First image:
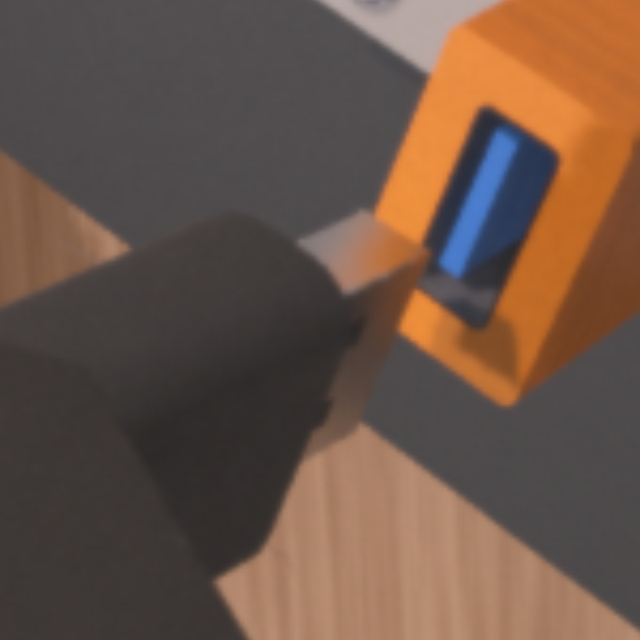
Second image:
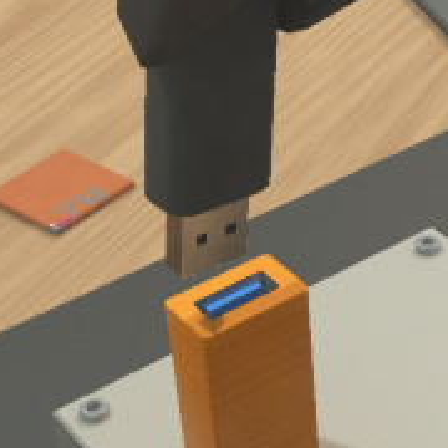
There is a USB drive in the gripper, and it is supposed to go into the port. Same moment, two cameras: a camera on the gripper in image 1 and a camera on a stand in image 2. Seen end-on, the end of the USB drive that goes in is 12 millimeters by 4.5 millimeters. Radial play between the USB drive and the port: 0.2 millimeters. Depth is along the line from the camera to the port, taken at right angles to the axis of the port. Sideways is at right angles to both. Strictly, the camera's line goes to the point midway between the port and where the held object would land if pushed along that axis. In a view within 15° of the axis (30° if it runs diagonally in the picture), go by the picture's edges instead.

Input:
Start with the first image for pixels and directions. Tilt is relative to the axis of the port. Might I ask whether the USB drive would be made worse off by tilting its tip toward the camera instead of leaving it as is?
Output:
No
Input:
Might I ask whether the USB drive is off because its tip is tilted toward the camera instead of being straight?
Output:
No
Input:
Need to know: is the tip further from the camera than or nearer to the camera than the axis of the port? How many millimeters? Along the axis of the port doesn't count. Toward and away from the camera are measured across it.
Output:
4.0 mm further
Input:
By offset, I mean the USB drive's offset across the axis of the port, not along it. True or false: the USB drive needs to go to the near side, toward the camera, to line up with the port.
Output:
True
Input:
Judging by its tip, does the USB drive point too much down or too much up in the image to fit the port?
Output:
down
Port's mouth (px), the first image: [482, 219]
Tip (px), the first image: [360, 321]
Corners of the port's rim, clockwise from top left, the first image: [484, 106], [558, 156], [480, 329], [411, 279]
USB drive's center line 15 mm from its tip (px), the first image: [199, 405]
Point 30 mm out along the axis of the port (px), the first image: [135, 443]
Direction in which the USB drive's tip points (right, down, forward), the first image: [0.64, -0.25, 0.73]
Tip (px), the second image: [206, 260]
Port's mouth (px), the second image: [236, 294]
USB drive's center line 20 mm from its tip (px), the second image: [209, 142]
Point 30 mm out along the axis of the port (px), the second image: [219, 129]
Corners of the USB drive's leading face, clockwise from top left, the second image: [164, 265], [229, 241], [247, 254], [182, 279]
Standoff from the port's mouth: 8.1 mm
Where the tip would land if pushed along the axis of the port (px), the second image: [211, 302]
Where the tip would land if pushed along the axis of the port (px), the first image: [445, 266]
